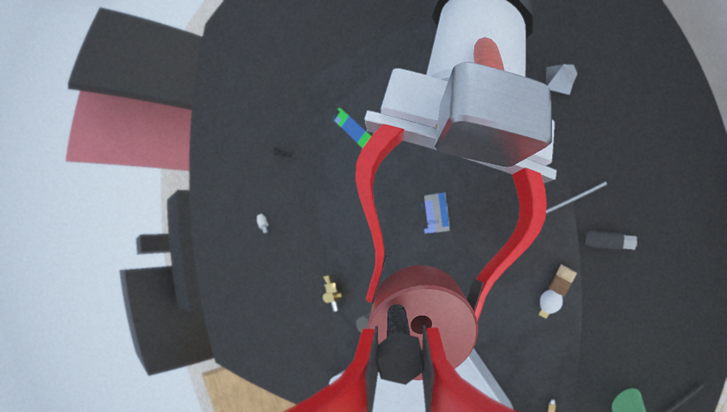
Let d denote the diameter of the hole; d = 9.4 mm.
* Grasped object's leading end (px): (396,312)
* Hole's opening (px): (421,324)
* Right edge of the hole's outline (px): (432,323)
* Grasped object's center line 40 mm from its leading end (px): (399,354)
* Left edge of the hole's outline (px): (410,325)
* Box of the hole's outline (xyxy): [410, 315, 432, 334]
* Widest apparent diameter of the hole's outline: 22 px
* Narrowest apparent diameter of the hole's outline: 19 px
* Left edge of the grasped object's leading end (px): (387,313)
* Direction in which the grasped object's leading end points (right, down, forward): [0.09, 0.07, 0.99]
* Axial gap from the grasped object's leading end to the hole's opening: 0.6 mm
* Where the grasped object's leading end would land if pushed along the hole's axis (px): (396,312)
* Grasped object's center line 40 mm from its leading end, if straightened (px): (394,368)
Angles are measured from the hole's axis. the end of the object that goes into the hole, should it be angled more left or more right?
right
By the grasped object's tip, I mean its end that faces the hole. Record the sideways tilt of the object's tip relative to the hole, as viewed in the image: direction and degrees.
Left, 3°
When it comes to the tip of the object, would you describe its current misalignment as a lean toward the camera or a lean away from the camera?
Away
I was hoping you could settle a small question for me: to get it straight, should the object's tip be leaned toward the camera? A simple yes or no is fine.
Yes
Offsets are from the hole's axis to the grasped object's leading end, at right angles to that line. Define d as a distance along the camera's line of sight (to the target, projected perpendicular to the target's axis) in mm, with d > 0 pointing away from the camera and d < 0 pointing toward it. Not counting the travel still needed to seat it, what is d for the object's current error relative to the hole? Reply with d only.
-7.3
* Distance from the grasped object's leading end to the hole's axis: 12.5 mm
